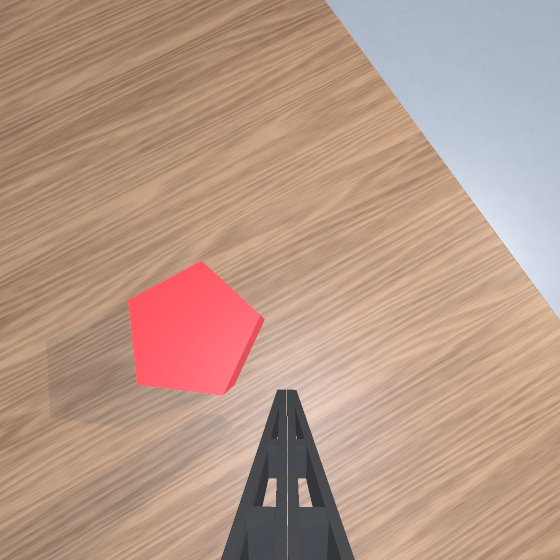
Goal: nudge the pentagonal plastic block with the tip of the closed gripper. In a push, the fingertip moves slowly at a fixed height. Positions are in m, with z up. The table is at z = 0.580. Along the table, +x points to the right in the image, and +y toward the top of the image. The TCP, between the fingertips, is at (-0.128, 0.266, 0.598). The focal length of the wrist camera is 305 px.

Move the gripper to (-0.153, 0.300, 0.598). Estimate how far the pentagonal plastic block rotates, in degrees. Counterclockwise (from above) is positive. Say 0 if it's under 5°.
23

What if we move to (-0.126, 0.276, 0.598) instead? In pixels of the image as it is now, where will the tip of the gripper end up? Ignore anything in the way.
(291, 374)
